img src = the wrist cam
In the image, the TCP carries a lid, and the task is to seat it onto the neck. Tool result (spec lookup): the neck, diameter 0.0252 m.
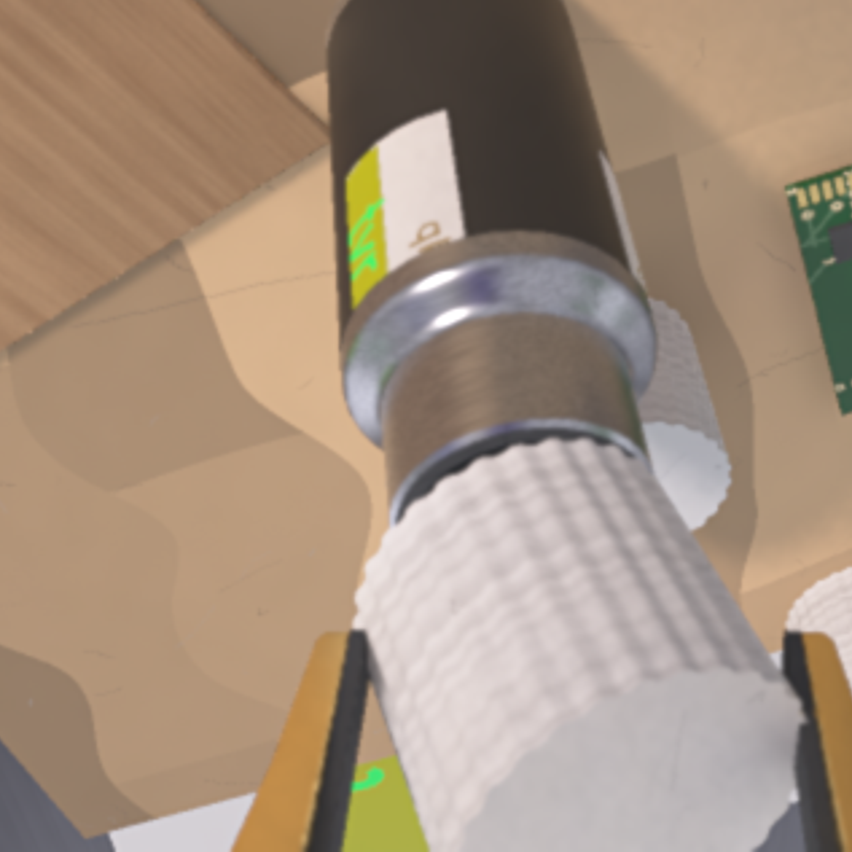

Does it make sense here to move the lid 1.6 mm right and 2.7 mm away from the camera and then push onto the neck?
Not yet. That move goes the wrong way. Tilt the lid's rear end 14° left and 6° away from the camera, pivoting on its leading end. Shift the lid 1.6 mm right and 2.7 mm toward the camera. Then guide it straight on.
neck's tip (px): [525, 514]
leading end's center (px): [517, 573]
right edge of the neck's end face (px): [652, 491]
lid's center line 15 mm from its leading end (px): [580, 701]
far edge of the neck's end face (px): [536, 590]
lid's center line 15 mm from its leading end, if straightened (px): [539, 725]
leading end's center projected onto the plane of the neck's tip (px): [511, 535]
